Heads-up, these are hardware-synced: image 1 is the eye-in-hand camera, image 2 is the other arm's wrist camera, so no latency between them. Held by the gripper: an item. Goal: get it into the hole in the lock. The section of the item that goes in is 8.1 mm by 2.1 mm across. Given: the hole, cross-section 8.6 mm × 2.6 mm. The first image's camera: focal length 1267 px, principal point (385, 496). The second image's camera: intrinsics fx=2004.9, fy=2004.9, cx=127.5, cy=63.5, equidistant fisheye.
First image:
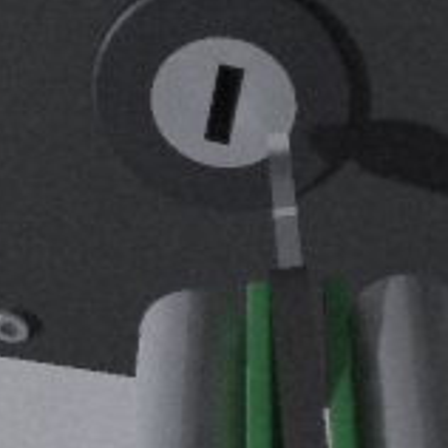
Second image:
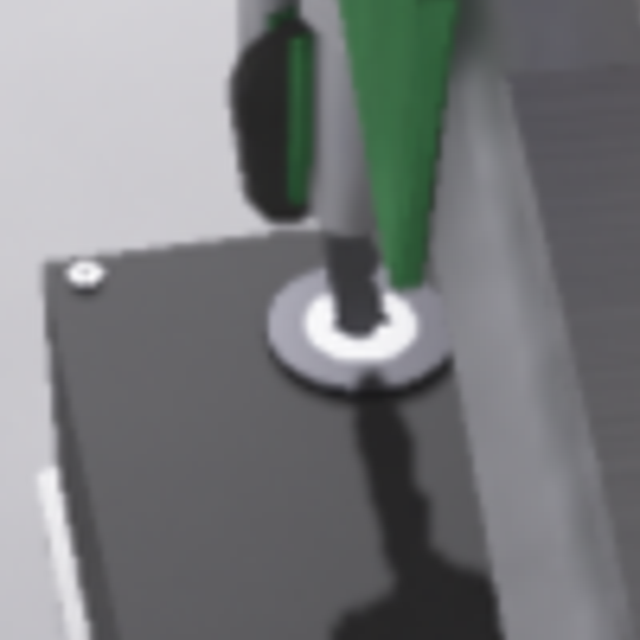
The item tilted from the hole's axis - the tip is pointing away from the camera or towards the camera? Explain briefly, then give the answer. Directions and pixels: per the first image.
If it were straight, the item would be seen about 32° from end-on
It's seen about 41° from end-on
Its tail end leans 41 - 32 = 9° away from the camera, so its tip points towards the camera
Answer: Towards
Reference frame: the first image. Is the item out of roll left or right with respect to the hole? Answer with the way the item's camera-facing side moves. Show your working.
Across its tip, its midline runs from (267, 144) to (288, 142)
Matched to the hole, that would run from (268, 142) to (288, 145)
So it's rolled about 18° left
Answer: Left
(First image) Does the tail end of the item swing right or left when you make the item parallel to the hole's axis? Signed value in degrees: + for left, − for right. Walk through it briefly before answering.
Tip at (278, 143)
30 mm back along its center line: (302, 382)
If it were straight, that would be at (281, 345)
The difference has a component of 23.8 px right
At about 12.0 px/mm, that's 23.8 / 12.0 = 2.0 mm
Its tail end leans asin(2.0 / 30) = 4° that way, so its tip points left
Answer: +4
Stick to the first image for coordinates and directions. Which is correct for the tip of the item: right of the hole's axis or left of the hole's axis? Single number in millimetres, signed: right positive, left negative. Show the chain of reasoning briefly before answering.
Tip at (278, 143), hole at (224, 105)
Gap along the axis ≈ 3.1 mm
Pushed straight in, it lands at (278, 126)
Its miss has a component of 54.5 px right
Scale that way ≈ 10.19 px/mm
Offset = 54.5 / 10.19 = 5.3 mm
Answer: +5.3
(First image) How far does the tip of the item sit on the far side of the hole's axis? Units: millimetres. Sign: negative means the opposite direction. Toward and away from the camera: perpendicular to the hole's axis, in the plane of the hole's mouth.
+2.1
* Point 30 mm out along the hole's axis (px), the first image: (216, 299)
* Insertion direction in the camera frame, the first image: [-0.06, -0.74, 0.67]
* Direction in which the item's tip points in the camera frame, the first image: [-0.12, -0.83, 0.55]
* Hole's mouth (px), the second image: (361, 324)
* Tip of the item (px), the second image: (365, 334)
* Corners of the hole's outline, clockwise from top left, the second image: (326, 322), (390, 313), (395, 325), (331, 334)
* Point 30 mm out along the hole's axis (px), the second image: (370, 136)
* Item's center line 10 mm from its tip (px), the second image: (360, 280)
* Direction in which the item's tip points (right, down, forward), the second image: [0.14, 0.76, 0.63]
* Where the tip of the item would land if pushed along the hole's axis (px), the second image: (364, 352)
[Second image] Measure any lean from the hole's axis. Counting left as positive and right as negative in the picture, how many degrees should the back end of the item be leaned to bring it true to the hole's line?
-6°
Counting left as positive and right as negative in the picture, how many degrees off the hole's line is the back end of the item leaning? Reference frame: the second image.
6°
